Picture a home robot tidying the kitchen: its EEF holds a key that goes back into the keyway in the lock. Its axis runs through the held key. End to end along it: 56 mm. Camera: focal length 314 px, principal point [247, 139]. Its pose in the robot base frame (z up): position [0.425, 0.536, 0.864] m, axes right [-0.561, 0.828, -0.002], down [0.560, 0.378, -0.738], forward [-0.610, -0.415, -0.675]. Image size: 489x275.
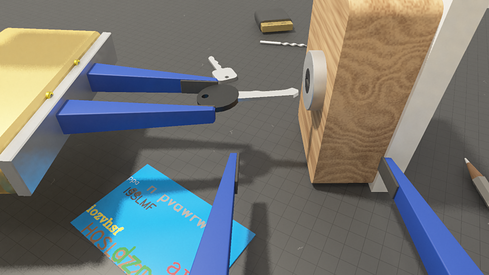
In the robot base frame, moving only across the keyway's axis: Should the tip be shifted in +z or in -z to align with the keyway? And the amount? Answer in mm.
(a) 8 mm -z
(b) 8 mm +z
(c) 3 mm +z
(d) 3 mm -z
b
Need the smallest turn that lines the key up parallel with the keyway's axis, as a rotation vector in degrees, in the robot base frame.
[-4, -3, 1]
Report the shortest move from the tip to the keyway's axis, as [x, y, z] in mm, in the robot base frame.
[0.3, 0.2, 7.5]
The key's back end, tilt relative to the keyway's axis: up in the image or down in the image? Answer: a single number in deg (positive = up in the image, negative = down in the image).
-3.7
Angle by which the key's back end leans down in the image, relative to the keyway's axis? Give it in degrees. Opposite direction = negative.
3.7
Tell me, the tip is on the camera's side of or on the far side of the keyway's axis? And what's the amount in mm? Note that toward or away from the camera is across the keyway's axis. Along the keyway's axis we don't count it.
Unclear from this view: probably between 6 mm to the camera's side and 6 mm to the far side. A closer look or another angle would help.
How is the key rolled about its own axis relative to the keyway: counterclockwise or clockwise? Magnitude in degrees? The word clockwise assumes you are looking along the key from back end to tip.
Hard to tell from this view: probably between 15.0 degrees clockwise and 20.0 degrees counterclockwise. A closer look or another angle would help.
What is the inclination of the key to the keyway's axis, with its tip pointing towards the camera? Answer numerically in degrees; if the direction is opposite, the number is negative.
3.8
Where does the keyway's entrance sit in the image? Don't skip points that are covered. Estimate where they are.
[307, 80]
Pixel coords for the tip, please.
[298, 92]
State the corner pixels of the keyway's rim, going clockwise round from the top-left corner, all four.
[306, 74], [308, 82], [308, 87], [306, 79]
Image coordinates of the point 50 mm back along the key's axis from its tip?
[208, 98]
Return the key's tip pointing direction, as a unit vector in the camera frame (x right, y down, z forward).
[1.00, -0.05, -0.08]
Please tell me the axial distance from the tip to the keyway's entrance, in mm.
4 mm
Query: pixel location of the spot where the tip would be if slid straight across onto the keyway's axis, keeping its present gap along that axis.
[299, 80]
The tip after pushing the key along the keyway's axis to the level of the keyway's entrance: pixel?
[305, 92]
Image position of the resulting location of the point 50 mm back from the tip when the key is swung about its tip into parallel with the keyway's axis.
[207, 92]
